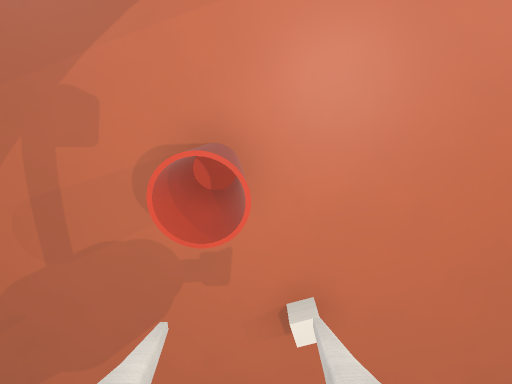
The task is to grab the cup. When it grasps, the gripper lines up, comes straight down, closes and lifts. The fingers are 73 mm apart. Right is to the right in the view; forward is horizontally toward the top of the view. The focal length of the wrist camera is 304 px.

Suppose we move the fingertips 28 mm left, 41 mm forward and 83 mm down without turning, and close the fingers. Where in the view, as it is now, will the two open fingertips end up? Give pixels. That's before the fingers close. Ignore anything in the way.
[154, 195] and [256, 192]

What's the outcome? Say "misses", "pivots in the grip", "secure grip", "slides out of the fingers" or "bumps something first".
secure grip
